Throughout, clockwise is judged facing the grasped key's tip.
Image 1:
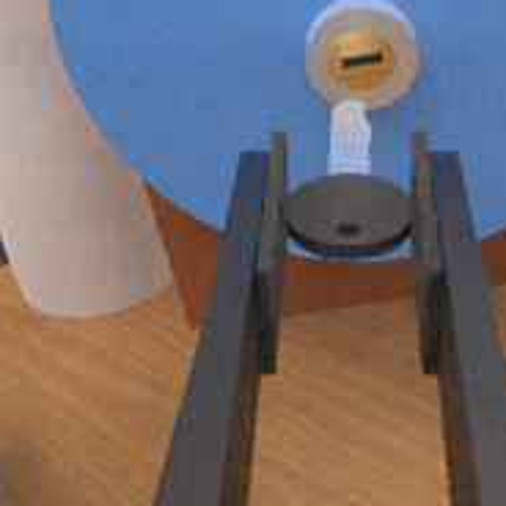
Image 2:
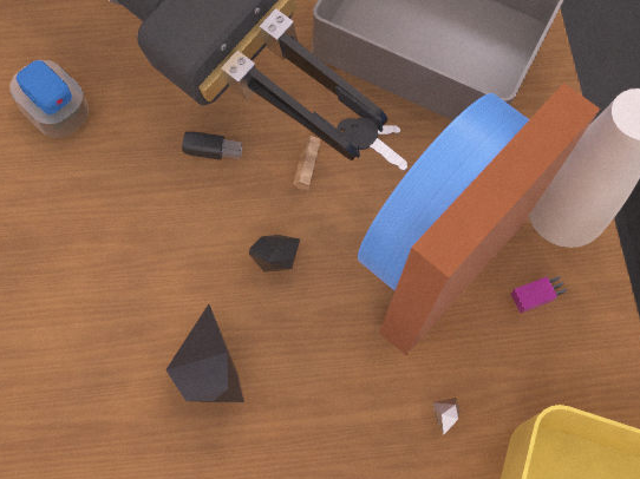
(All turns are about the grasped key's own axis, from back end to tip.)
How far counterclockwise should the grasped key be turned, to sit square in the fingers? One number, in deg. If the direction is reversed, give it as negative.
0
